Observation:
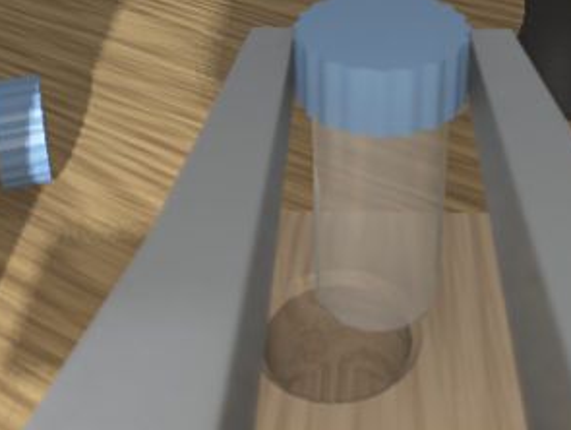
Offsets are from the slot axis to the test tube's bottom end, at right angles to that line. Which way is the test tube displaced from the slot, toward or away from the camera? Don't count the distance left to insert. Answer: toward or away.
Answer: away
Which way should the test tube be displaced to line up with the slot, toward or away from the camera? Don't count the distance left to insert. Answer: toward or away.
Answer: toward
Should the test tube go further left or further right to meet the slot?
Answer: left
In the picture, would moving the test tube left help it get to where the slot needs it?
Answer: Yes
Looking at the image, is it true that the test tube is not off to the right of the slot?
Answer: No
